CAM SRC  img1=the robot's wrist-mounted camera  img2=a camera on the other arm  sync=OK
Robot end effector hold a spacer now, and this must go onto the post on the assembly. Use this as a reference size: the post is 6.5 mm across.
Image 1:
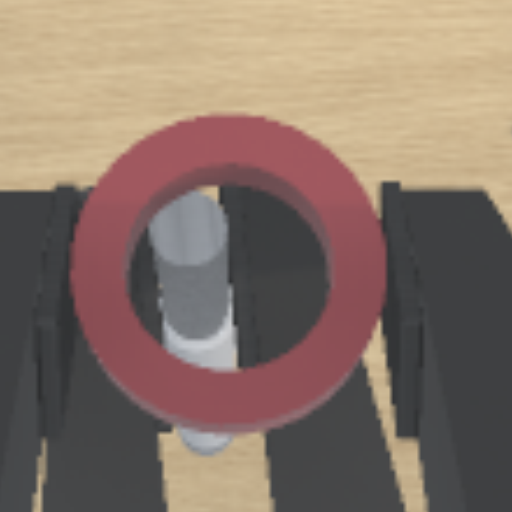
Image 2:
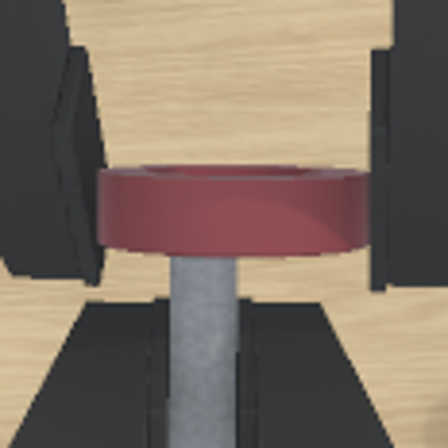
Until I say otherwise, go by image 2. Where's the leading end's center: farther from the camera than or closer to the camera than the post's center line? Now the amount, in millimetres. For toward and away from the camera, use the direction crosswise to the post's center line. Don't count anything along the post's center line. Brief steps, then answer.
Image 2: leading end at (233, 243), post at (203, 254)
Image 1: leading end at (228, 282), post at (188, 228)
Let g be the gap along the axis, d the offset away from image 2's camera, and s the offset to the right in image 2
s ≈ 2.8 mm
In image 2 it looks 1.0 mm out along the axis: 0.99 g + 0.11 d = 1.0
In image 1 it looks -4.7 mm out along the axis: 0.23 g + 0.97 d + 0.01 s = -4.7
Solving: g = 1.6 mm, d = -5.3 mm
Answer: 5.3 mm closer
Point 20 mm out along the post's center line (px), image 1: (182, 166)
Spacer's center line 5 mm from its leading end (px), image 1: (228, 269)
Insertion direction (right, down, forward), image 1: [0.01, 0.29, 0.96]
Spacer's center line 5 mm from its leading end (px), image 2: (234, 189)
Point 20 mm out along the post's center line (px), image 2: (204, 45)
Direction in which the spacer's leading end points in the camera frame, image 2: [-0.01, 1.00, 0.10]
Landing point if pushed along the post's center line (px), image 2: (233, 261)
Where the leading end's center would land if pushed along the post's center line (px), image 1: (228, 286)
